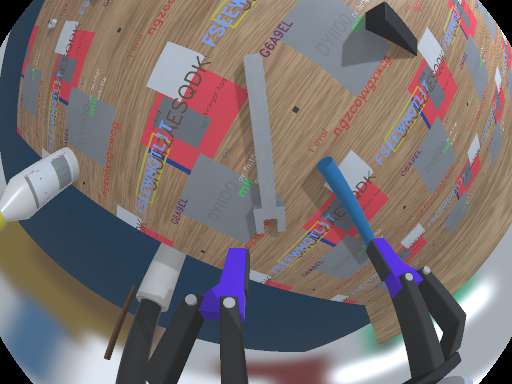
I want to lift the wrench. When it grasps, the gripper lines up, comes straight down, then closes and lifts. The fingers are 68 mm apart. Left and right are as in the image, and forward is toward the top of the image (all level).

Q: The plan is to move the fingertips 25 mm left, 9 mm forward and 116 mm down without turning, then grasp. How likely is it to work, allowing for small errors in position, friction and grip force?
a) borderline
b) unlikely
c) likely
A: a

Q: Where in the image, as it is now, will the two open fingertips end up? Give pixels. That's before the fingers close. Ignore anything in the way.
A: (228, 160) and (294, 159)

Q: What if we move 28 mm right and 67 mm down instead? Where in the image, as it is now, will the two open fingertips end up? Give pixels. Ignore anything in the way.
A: (286, 191) and (358, 190)

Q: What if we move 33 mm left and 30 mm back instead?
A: (199, 282) and (305, 281)

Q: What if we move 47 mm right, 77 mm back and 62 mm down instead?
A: (297, 257) and (354, 251)

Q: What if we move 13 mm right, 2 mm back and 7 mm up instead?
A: (275, 267) and (387, 253)
